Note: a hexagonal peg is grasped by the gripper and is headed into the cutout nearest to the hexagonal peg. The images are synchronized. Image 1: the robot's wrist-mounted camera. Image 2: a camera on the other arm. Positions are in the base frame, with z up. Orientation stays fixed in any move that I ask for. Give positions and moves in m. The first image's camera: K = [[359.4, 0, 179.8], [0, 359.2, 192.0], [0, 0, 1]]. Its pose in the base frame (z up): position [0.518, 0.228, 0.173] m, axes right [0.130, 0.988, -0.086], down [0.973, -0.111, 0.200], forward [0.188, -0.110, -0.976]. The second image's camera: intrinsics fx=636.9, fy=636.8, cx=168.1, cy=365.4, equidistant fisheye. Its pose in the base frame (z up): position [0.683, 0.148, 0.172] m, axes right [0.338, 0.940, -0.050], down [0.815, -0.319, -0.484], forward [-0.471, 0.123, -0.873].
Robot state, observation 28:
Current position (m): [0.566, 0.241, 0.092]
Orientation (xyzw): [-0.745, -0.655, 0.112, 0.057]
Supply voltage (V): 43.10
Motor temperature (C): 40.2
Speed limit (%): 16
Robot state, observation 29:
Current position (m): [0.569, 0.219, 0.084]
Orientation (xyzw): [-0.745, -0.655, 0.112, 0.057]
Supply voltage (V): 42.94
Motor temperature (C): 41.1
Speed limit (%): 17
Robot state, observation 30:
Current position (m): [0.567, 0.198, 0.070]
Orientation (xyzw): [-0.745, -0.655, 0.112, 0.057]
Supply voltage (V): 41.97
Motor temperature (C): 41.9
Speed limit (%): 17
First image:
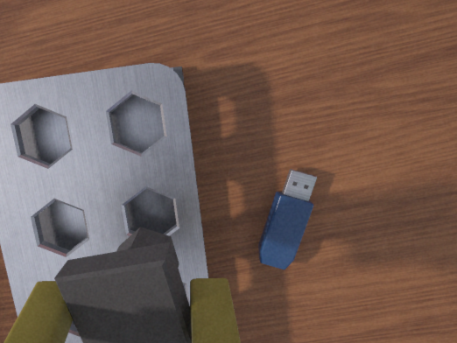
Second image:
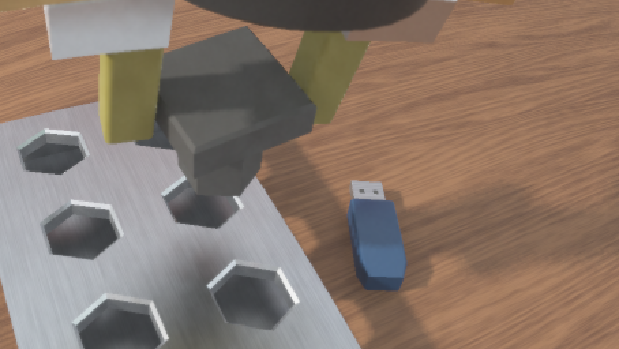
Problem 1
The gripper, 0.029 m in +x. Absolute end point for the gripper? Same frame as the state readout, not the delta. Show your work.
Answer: Now at [0.567, 0.198, 0.070]
Move by [0.029, 0.000, 0.000]
x: 0.567 + 0.029 = 0.596
y: 0.198 + 0.000 = 0.198
z: 0.070 + 0.000 = 0.070
Final answer: [0.596, 0.198, 0.070]
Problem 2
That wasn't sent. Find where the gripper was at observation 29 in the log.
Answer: [0.569, 0.219, 0.084]
